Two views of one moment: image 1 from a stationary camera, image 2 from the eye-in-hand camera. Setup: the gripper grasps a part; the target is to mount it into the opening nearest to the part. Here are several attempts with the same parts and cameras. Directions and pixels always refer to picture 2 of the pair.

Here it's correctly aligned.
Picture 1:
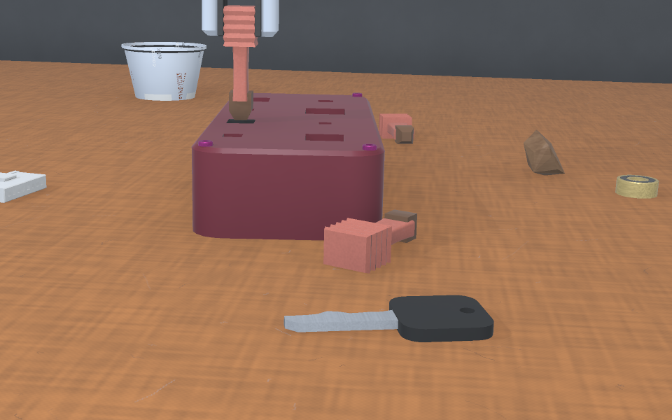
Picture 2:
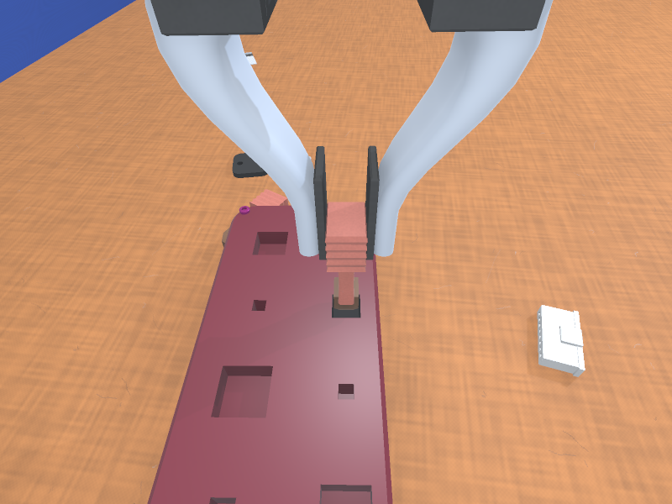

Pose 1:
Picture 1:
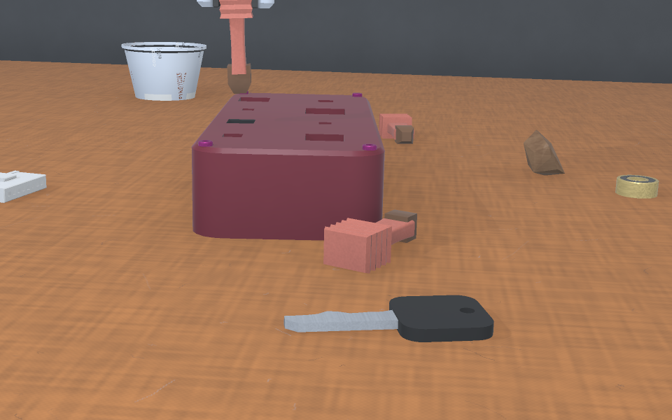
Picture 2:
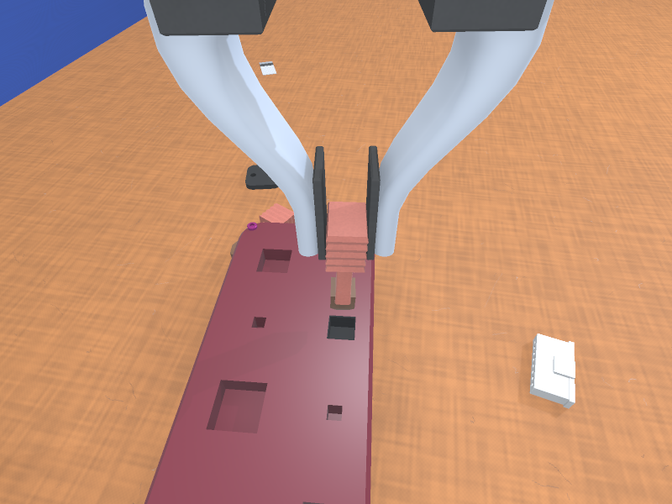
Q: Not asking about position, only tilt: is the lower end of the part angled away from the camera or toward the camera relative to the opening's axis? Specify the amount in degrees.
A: 0°
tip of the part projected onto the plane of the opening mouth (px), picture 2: (342, 321)
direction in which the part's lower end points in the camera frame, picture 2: [-0.02, 0.68, 0.73]

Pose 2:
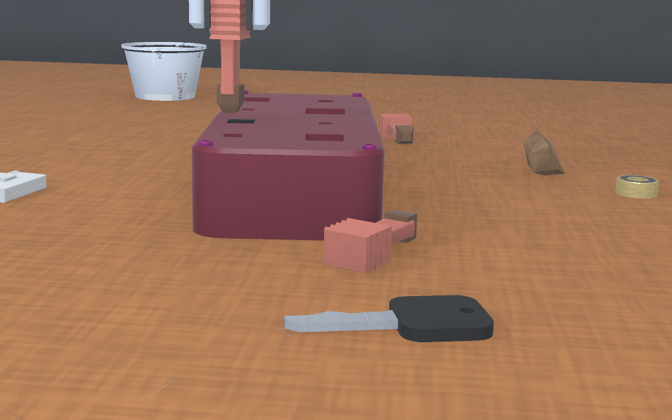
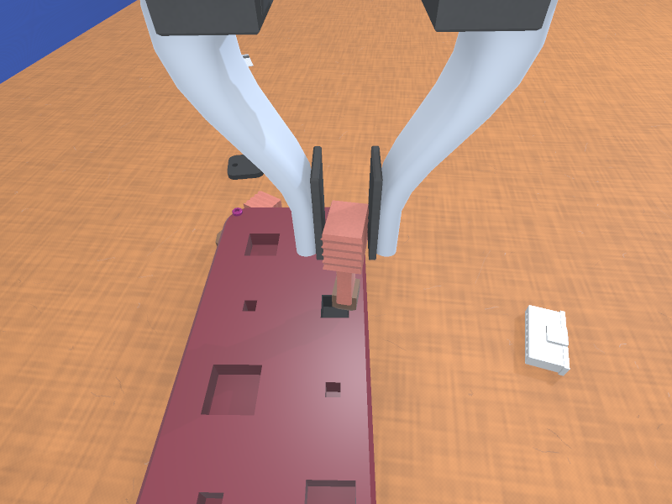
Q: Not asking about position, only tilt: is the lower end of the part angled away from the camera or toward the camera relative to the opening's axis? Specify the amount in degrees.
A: 0°
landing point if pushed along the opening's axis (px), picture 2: (346, 309)
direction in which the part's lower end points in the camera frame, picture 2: [0.02, 0.68, 0.73]

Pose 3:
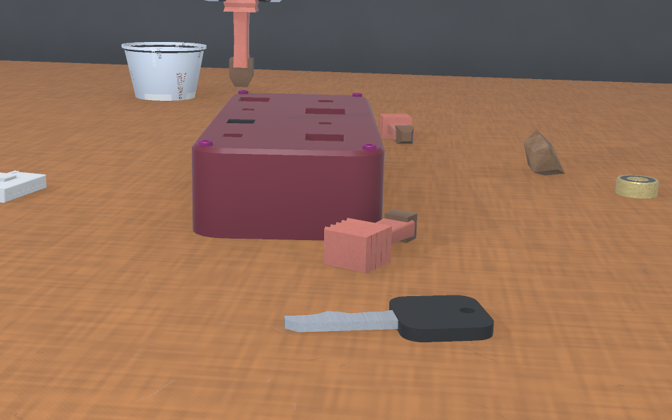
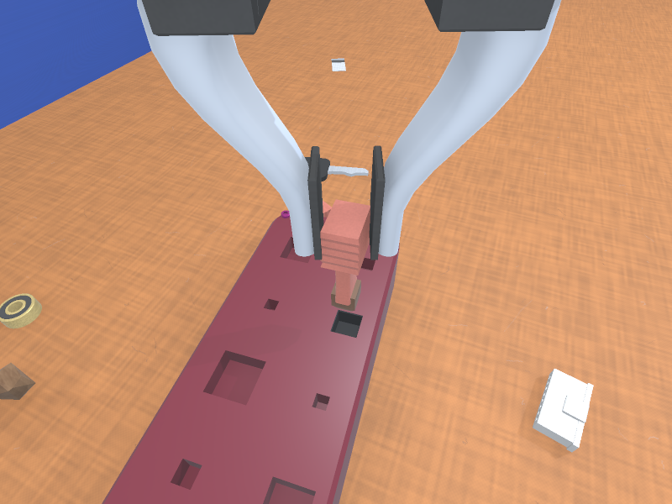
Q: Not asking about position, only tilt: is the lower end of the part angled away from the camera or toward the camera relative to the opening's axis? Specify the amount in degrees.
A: 0°
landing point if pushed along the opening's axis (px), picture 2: (346, 324)
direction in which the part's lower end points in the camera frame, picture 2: [0.02, 0.68, 0.73]

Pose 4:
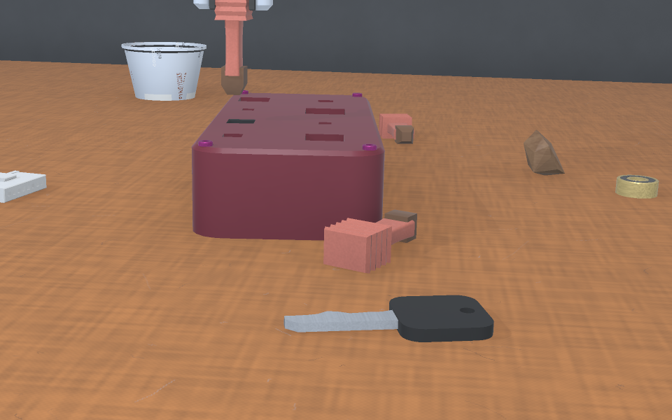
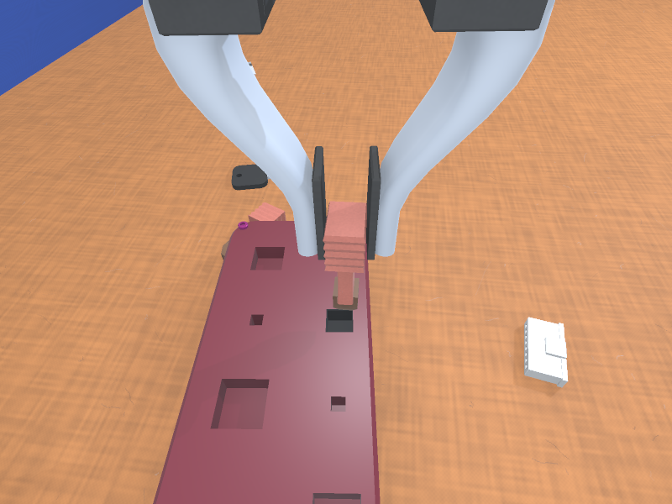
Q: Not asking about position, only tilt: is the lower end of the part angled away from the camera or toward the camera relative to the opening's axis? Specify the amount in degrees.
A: 0°
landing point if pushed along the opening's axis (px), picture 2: (346, 320)
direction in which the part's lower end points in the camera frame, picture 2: [0.02, 0.68, 0.73]

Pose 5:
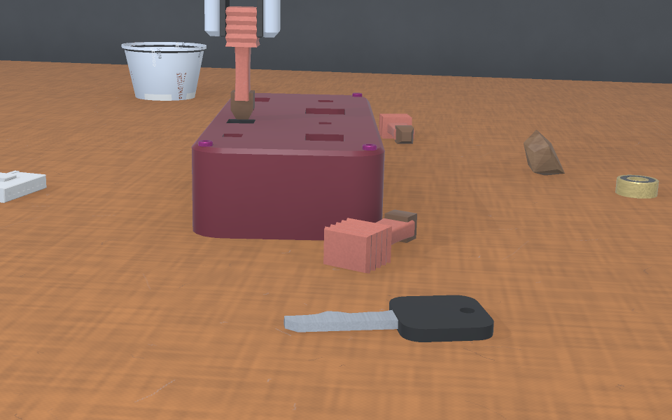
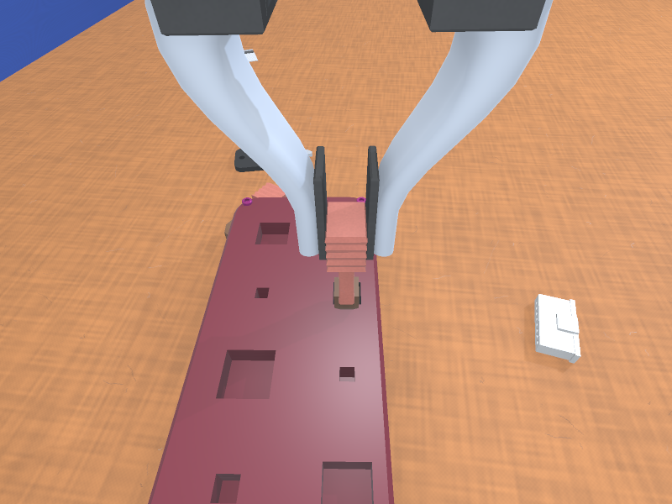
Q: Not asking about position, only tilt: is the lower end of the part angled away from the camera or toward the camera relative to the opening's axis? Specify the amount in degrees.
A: 0°
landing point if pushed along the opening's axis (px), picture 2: (346, 304)
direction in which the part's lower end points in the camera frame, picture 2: [0.02, 0.68, 0.74]
